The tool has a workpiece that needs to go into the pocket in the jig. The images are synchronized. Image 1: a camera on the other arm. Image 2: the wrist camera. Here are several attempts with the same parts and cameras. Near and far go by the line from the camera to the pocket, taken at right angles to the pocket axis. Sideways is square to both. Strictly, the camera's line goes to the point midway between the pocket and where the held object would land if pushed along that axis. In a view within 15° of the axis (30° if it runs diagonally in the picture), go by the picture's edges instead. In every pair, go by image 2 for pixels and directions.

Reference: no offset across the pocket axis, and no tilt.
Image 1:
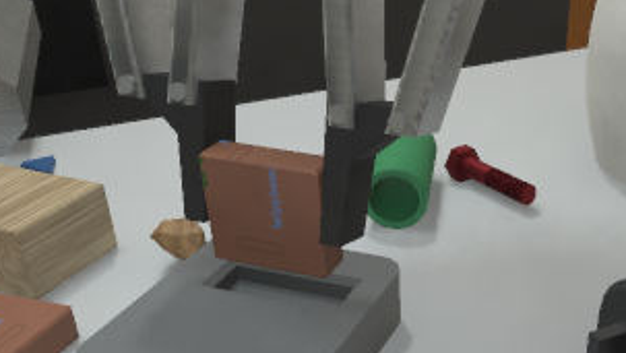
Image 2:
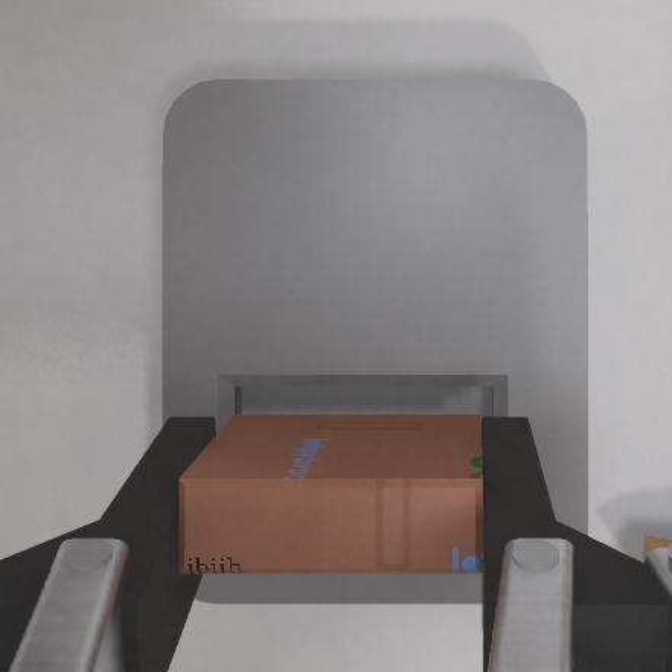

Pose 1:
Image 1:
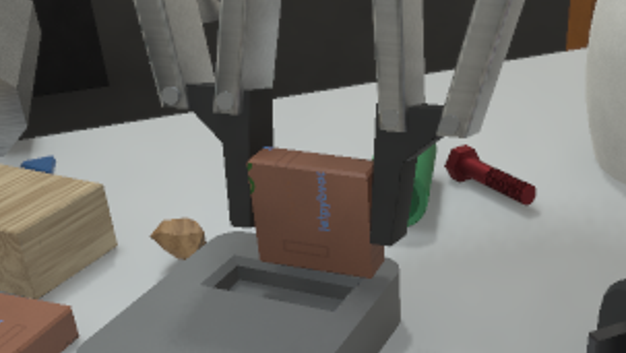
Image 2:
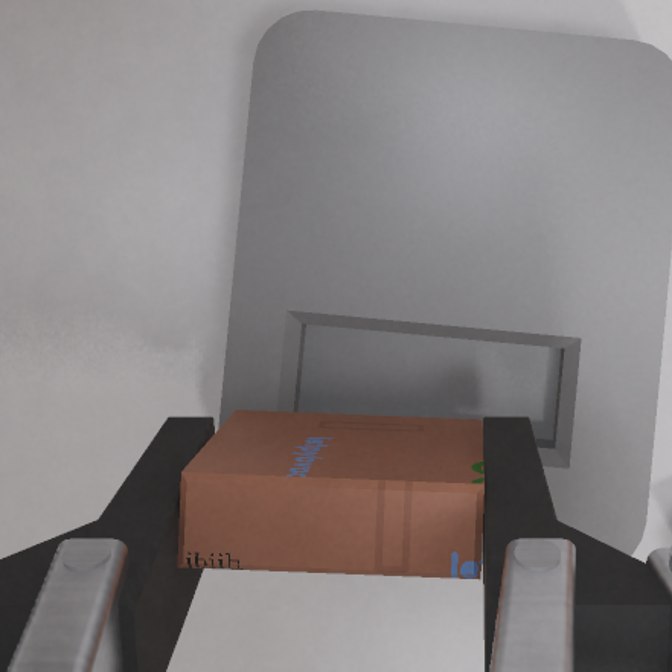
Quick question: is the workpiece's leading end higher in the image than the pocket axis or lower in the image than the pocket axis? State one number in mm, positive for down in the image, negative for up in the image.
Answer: 7.7
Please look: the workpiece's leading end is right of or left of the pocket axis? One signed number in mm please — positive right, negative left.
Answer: -9.3
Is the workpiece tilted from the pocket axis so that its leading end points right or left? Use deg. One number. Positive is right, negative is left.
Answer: 0
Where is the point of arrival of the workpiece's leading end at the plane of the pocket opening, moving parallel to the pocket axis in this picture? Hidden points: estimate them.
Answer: [360, 445]
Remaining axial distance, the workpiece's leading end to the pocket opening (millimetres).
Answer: 3.2 mm

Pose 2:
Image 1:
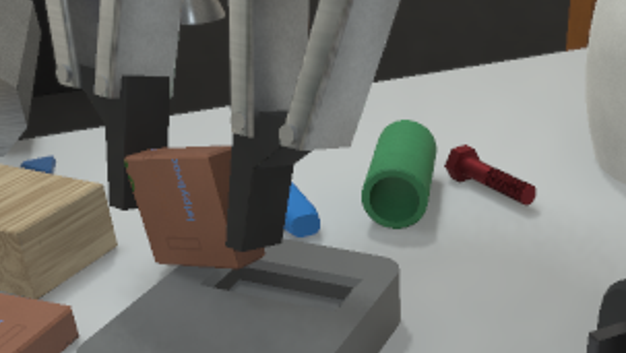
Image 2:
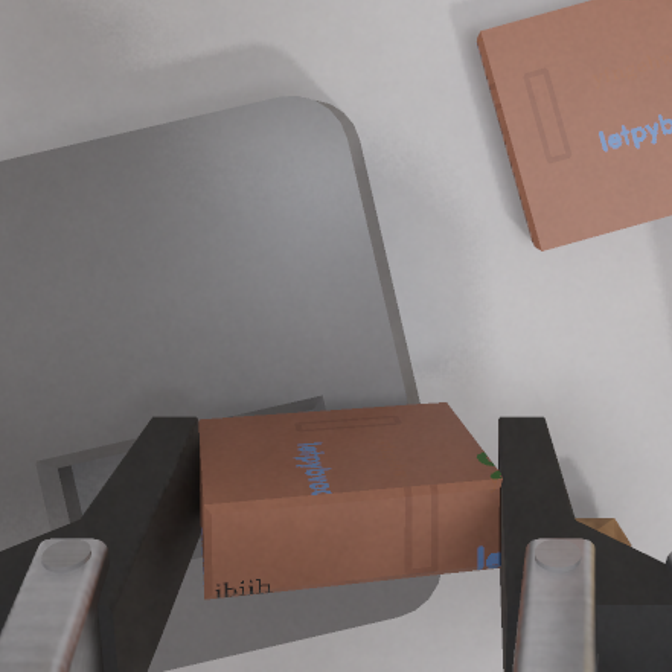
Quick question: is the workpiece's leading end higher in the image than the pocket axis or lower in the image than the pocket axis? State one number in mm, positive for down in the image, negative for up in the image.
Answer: -7.4
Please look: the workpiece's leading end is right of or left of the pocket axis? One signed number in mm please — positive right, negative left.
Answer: 18.7
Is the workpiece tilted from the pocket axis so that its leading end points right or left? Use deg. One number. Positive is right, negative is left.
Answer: -14
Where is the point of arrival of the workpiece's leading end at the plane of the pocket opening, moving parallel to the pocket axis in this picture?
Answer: [329, 438]
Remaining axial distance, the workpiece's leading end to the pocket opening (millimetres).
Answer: 4.3 mm

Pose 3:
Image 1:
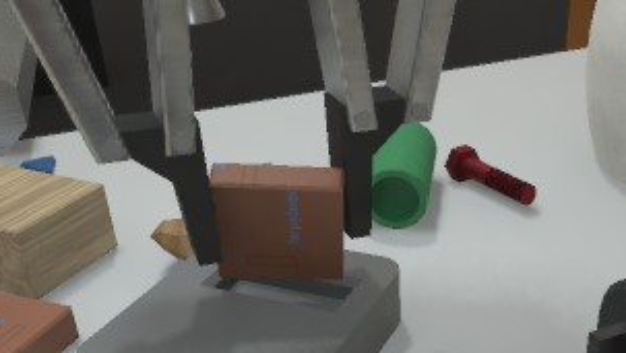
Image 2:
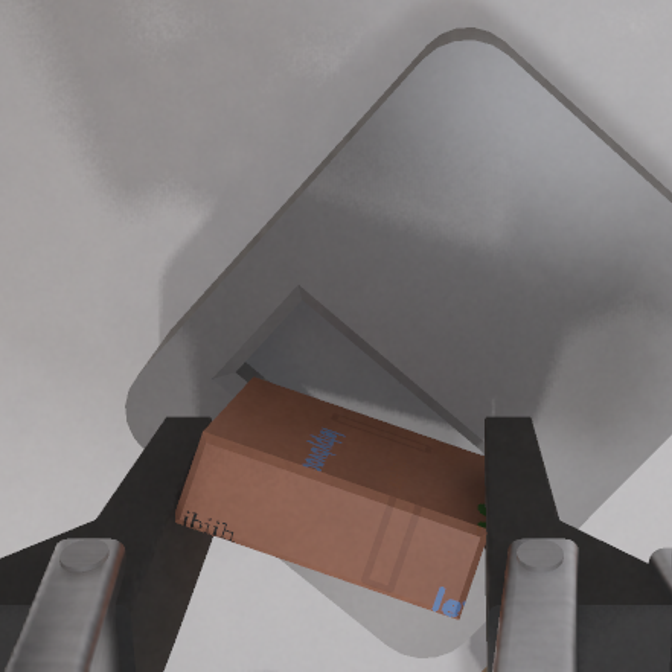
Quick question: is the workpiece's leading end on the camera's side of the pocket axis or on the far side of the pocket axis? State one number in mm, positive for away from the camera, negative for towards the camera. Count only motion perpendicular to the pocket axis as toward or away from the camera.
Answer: 2.4
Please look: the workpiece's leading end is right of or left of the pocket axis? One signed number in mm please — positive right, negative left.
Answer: -0.7
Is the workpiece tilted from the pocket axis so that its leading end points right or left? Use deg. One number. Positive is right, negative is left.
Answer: 2
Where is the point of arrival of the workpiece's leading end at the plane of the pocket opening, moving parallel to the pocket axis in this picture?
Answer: [360, 442]
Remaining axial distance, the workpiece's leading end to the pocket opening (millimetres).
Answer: 2.9 mm

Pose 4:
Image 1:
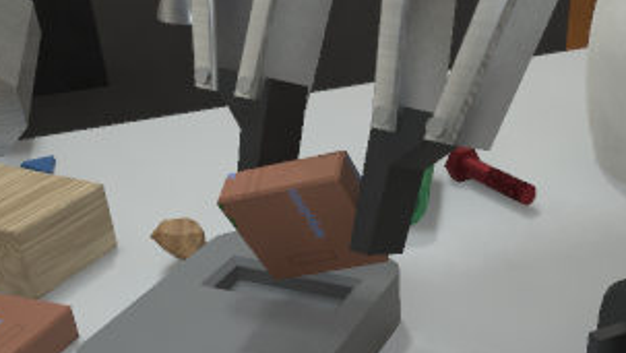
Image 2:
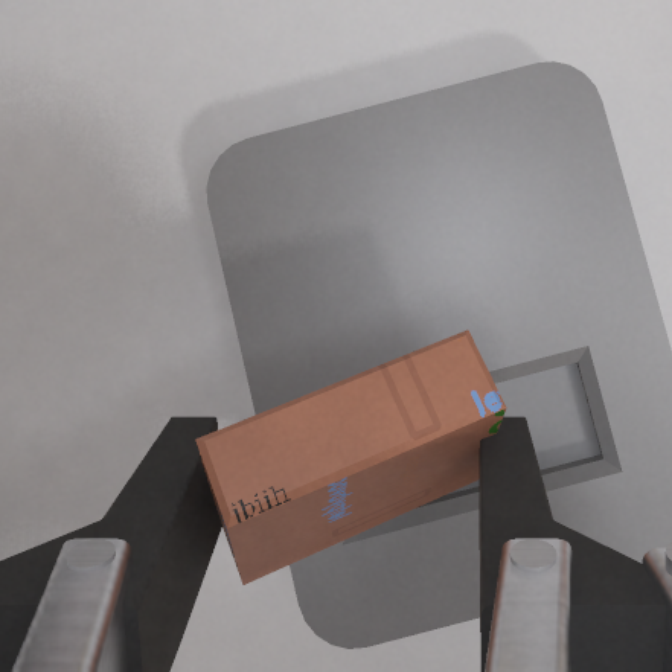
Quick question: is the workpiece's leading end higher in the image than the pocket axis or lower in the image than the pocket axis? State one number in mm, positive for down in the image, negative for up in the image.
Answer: 5.4
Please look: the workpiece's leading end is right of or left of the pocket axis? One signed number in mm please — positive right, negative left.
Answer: -15.1
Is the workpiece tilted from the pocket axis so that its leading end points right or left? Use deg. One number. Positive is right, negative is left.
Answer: -8
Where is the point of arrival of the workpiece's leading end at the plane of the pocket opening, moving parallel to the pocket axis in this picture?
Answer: [359, 483]
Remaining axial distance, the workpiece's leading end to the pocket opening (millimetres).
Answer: 9.7 mm
